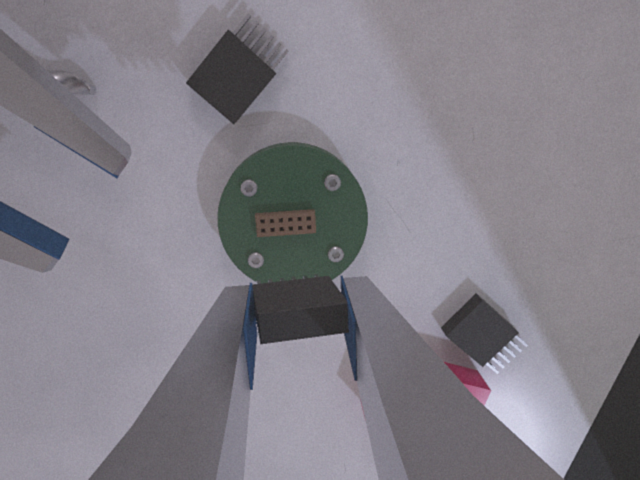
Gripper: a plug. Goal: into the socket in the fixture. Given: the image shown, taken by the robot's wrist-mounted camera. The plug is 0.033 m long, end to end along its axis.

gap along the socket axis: 43.2 mm
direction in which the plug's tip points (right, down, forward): [-0.18, -0.20, 0.96]
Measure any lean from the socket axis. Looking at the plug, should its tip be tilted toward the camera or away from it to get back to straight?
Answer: toward
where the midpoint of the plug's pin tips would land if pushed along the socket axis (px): (286, 241)
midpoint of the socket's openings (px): (285, 224)
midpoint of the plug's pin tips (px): (288, 284)
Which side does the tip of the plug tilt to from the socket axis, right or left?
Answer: left
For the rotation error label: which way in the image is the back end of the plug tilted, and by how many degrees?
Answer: Right, 6°
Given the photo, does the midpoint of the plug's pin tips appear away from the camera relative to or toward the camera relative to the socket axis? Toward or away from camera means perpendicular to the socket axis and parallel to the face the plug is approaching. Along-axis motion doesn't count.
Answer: away
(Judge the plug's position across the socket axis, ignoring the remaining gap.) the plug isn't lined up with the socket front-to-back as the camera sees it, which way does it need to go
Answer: forward, toward the camera
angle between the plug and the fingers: 10°
